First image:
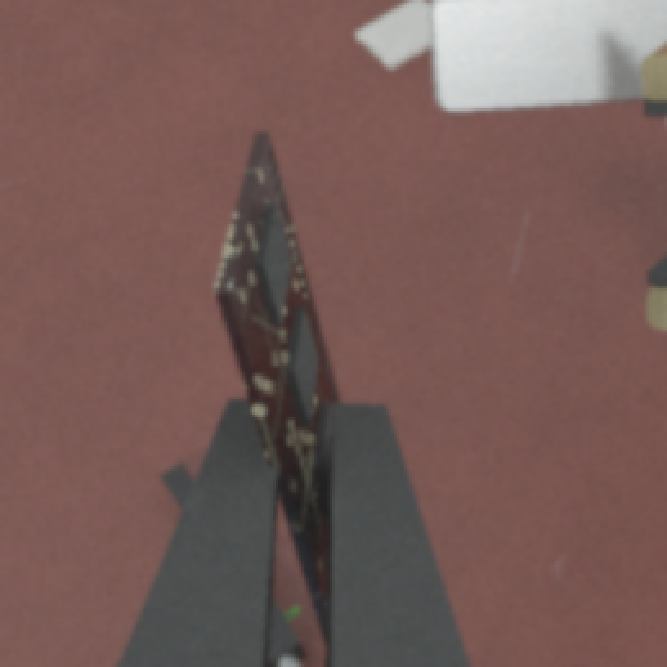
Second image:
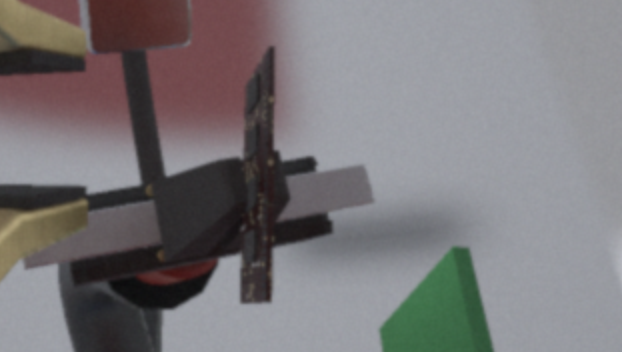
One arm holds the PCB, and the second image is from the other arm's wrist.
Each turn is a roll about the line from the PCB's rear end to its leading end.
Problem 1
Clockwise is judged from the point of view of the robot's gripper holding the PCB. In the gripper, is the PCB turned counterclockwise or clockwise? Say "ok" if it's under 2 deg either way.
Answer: Counterclockwise
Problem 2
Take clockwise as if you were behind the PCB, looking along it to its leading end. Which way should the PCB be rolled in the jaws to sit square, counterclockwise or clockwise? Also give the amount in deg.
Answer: 14 deg clockwise
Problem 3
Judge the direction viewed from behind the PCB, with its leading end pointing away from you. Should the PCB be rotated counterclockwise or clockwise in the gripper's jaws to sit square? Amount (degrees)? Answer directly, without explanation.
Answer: 14 deg clockwise
